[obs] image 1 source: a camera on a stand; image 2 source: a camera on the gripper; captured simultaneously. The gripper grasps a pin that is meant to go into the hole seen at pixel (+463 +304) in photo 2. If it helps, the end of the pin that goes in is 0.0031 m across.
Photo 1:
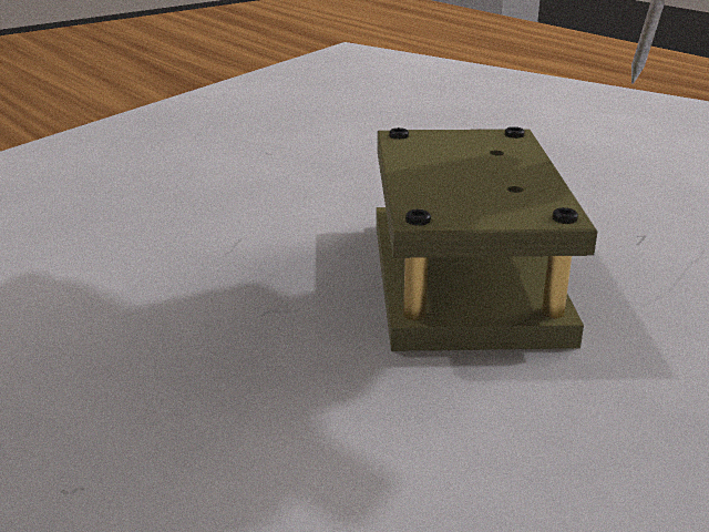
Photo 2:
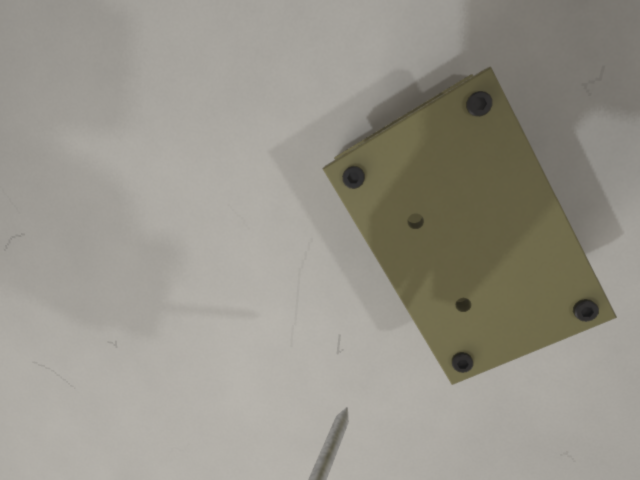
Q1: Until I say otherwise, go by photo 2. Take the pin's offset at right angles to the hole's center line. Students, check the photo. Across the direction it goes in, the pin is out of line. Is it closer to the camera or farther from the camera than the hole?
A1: Farther

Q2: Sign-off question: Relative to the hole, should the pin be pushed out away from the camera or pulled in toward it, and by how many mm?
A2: In toward the camera, 17.0 mm

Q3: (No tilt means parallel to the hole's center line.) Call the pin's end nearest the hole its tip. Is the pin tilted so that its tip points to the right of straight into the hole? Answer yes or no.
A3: yes

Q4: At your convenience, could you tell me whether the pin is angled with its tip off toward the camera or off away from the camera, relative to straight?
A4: Away

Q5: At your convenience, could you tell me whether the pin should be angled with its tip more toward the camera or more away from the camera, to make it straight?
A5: Toward
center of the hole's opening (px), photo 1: (496, 152)
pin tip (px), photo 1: (632, 83)
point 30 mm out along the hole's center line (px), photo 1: (506, 32)
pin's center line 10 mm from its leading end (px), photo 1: (644, 44)
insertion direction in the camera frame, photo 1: [0.00, 0.89, 0.46]
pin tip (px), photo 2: (347, 407)
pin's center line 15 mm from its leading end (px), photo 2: (328, 452)
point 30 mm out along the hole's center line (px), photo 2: (488, 374)
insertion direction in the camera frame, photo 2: [0.15, -0.28, 0.95]
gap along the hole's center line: 16.7 mm
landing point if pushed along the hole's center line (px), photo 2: (352, 367)
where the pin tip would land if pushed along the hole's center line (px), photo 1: (622, 147)

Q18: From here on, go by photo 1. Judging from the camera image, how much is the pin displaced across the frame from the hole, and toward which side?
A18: 31.0 mm toward the right

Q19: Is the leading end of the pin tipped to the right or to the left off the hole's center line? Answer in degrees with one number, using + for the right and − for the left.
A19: -8

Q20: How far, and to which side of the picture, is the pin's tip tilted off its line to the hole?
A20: 8° to the left
